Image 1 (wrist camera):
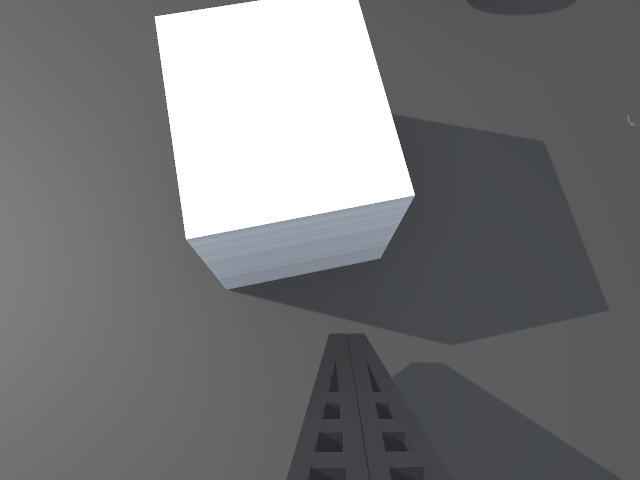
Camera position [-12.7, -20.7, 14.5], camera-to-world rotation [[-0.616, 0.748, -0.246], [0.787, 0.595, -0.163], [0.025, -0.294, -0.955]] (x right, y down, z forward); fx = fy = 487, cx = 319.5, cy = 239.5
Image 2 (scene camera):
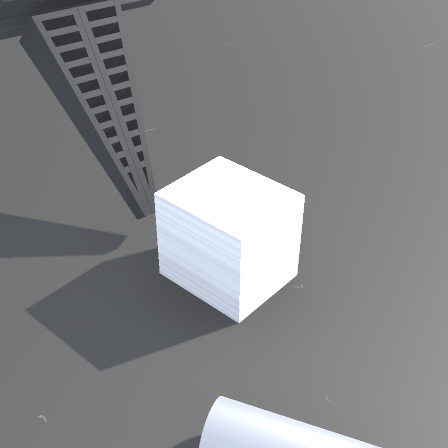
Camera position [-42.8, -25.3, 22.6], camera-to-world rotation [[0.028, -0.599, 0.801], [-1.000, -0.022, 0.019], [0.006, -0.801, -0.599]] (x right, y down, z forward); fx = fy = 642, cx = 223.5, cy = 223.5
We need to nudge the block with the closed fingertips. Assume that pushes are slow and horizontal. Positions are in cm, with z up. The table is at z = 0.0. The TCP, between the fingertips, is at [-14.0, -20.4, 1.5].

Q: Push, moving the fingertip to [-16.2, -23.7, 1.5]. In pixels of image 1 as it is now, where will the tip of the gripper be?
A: [300, 218]

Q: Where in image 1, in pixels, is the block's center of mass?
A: [283, 154]

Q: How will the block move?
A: It slides along with almost no turn.

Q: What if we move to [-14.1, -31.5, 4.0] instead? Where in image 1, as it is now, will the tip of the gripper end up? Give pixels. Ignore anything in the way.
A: [1, 63]
